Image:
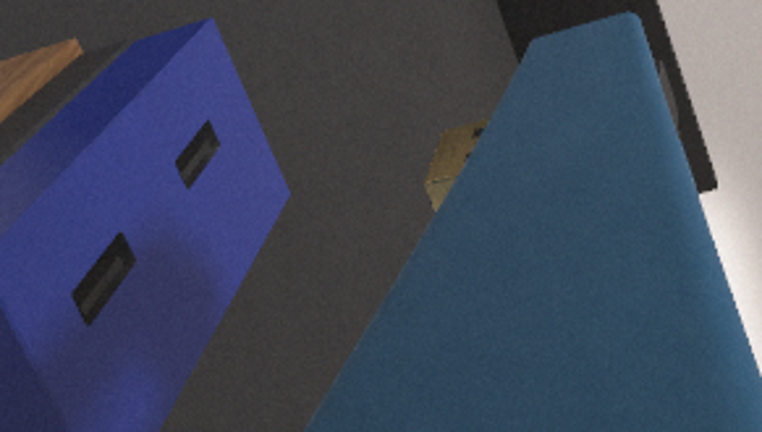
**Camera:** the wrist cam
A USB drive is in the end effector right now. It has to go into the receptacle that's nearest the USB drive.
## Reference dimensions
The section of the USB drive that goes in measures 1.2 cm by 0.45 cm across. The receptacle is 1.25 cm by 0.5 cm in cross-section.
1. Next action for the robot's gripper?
Shift the USB drive 0.9 mm down in the image and 1.8 mm towards the camera. Then guide it straight in.
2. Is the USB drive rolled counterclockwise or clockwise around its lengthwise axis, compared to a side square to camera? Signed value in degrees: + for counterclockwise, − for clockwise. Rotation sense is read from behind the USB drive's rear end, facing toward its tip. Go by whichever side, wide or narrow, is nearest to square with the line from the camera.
28
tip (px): [439, 171]
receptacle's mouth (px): [105, 276]
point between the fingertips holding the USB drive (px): [610, 104]
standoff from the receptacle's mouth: 43.9 mm
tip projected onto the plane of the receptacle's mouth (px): [113, 266]
